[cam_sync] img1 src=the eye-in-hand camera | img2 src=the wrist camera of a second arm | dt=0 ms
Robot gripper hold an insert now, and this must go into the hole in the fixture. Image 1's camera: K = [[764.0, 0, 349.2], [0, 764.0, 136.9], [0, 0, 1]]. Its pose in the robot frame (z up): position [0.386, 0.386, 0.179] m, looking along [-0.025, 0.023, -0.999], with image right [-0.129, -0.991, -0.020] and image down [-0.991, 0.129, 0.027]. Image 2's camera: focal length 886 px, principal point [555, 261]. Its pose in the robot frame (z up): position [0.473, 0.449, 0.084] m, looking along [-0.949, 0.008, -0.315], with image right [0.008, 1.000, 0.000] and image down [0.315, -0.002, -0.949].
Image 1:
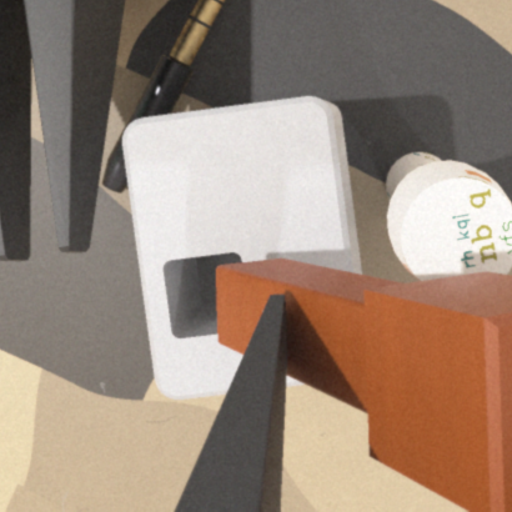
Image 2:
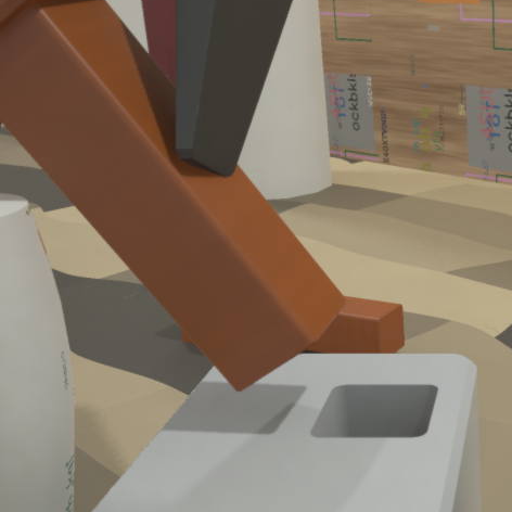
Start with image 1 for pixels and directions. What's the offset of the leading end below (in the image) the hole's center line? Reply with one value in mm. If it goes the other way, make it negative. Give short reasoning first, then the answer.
Leading end at [252, 300], hole at [206, 295]
Gap along the axis ≈ 10.6 mm
Pushed straight in, it lands at [259, 287]
Its miss has a component of 8.0 px up in the image
Scale that way ≈ 4.74 px/mm
Offset = 8.0 / 4.74 = 1.7 mm
Answer: -1.7

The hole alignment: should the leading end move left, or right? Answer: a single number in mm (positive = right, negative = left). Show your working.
Leading end at [252, 300], hole at [206, 295]
Gap along the axis ≈ 10.6 mm
Pushed straight in, it lands at [259, 287]
Its miss has a component of 53.1 px right
Scale that way ≈ 4.75 px/mm
Offset = 53.1 / 4.75 = 11.2 mm
Answer: -11.2

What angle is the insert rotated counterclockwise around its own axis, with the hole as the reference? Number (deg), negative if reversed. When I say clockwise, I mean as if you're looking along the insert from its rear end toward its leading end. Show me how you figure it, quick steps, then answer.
Across its leading end, its midline runs from [251, 261] to [253, 338]
Matched to the hole, that would run from [247, 261] to [257, 337]
So it's rolled about 6° clockwise
Answer: -6

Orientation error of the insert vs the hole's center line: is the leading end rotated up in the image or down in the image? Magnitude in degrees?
Down, 3°

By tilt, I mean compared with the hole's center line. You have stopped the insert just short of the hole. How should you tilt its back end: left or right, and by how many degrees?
Left, 34°

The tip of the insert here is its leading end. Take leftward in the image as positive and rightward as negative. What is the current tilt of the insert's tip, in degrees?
34°
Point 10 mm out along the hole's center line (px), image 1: [196, 307]
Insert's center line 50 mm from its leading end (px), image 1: [408, 350]
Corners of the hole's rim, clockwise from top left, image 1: [161, 261], [240, 251], [251, 330], [172, 339]
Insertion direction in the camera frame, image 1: [0.02, -0.03, 1.00]
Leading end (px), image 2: [295, 345]
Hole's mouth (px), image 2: [377, 409]
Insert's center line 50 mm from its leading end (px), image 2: [53, 57]
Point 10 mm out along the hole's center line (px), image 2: [373, 348]
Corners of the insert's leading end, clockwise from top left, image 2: [276, 347], [350, 299], [316, 343], [235, 395]
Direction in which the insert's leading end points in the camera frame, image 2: [0.57, 0.79, 0.25]
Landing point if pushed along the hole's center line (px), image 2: [301, 410]
